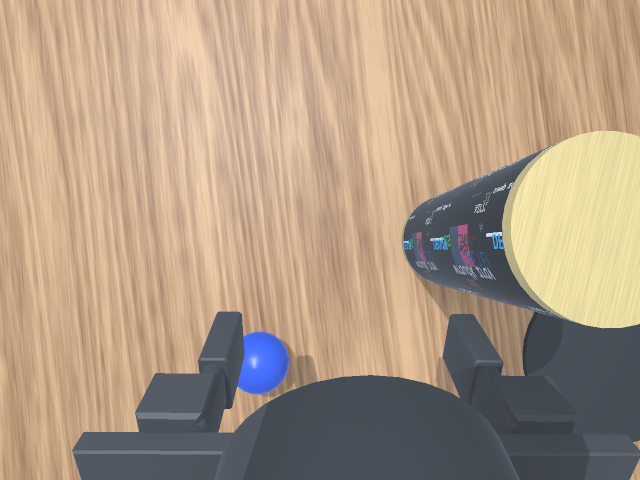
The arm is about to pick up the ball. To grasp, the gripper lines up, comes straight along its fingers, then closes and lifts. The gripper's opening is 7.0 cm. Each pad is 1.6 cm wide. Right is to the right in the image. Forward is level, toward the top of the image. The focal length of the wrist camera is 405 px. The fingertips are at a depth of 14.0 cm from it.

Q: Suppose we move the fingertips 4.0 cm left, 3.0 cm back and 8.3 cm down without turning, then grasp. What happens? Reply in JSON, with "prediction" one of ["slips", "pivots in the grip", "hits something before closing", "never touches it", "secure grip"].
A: {"prediction": "secure grip"}

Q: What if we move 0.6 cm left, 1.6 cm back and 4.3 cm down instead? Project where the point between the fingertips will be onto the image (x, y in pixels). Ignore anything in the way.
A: (324, 351)

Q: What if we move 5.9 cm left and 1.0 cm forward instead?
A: (174, 305)

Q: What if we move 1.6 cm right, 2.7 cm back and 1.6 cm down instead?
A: (382, 396)

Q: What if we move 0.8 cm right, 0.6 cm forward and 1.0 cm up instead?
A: (371, 321)

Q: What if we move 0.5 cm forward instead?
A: (344, 319)

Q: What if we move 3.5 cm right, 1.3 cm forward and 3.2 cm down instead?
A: (421, 288)

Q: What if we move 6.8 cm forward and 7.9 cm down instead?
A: (333, 179)
